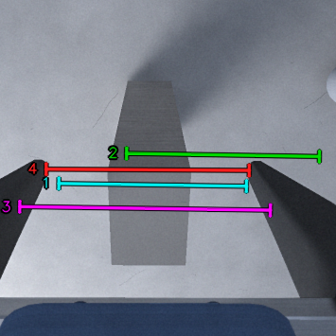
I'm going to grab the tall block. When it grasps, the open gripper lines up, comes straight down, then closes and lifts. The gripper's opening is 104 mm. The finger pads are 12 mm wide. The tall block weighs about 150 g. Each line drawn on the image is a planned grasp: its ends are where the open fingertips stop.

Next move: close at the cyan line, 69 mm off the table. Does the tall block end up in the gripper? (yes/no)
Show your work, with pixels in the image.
Open fingertips: [58, 183] and [246, 186]
Way in: clear.
The fingers overlap it by 47 mm from their tips.
Width at the pads: 31 mm
Once gripped, the pads press on it head-on.
Weight: about 150 g
Center of mass: [149, 149], 16 mm horizontally from the middle of where it's gripped
The pads can hold that.
Answer: yes
